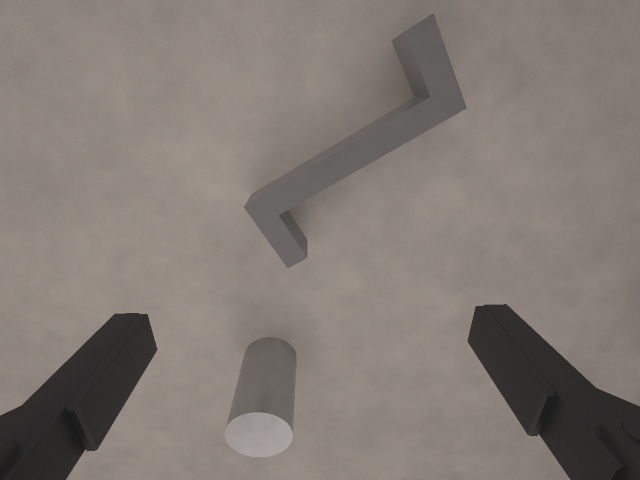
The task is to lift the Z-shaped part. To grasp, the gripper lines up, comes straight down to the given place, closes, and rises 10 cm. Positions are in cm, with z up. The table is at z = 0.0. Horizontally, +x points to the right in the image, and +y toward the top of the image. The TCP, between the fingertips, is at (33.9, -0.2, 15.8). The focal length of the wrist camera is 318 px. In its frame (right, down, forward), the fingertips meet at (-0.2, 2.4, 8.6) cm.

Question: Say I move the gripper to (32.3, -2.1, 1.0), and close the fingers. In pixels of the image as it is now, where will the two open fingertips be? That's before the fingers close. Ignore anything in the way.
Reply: (228, 213) and (348, 211)

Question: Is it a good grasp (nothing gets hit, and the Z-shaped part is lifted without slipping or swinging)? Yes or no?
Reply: Yes
